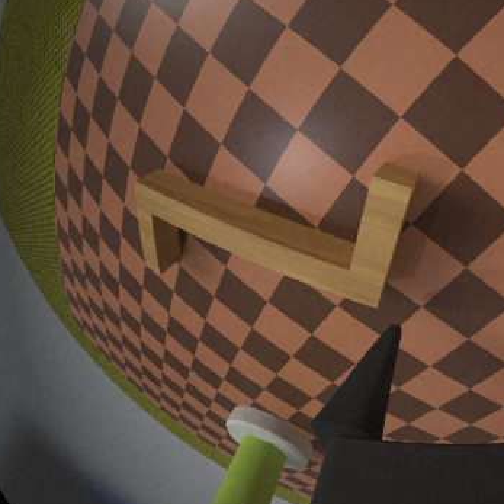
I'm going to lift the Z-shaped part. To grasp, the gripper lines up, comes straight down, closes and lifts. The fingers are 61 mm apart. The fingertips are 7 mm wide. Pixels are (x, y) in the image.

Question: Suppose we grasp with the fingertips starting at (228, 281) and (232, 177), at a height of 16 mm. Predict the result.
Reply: It's held firmly, and lifts cleanly.
